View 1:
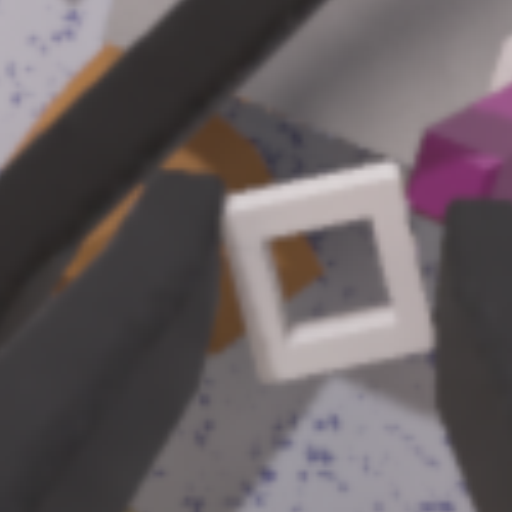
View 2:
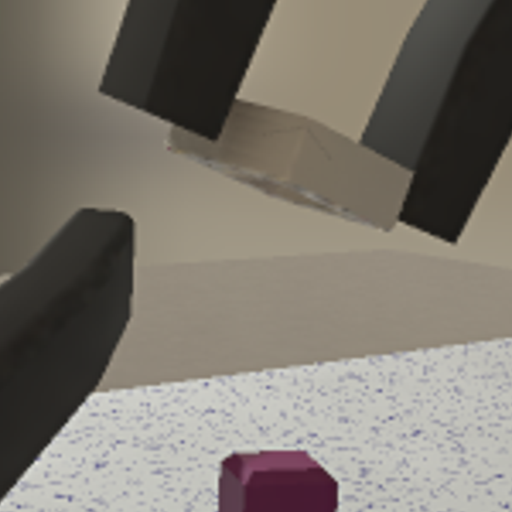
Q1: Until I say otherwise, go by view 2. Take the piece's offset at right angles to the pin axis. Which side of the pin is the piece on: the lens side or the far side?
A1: the lens side
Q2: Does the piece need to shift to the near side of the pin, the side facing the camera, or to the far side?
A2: far
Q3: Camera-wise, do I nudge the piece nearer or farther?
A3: farther
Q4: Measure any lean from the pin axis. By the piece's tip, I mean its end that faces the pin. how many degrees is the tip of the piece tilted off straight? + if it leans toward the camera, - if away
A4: +9°
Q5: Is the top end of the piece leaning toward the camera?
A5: No
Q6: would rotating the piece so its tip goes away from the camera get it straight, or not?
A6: yes
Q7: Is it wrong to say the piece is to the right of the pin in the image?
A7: Yes
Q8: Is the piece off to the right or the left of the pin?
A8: It's off to the left.
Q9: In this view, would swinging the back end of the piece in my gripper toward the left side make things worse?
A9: No
